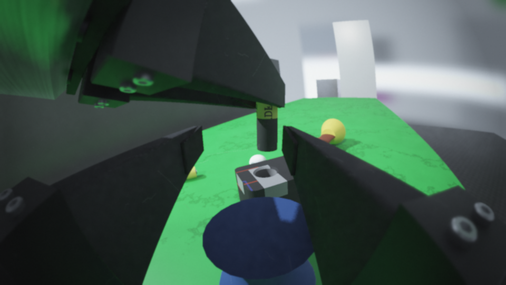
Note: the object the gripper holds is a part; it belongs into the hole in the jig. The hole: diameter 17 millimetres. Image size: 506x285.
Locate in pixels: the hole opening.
(265, 171)
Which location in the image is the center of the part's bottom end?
(267, 149)
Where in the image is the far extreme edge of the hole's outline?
(265, 167)
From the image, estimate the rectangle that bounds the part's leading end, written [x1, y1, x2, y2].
[256, 146, 277, 152]
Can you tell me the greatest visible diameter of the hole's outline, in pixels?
22 px
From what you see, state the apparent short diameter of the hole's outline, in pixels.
10 px
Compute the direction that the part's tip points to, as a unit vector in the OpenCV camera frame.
[0.02, 0.97, 0.25]
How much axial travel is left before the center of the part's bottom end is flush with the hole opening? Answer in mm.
21.0 mm
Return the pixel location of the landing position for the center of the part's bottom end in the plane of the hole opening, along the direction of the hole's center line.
(269, 176)
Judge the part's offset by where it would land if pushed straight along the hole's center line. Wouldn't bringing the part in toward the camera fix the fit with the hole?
No
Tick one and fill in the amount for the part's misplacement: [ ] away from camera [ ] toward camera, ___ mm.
Toward camera, 8.0 mm
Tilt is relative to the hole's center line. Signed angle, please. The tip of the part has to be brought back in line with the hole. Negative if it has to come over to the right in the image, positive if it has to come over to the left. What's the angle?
-5°
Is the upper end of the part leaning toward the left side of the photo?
No
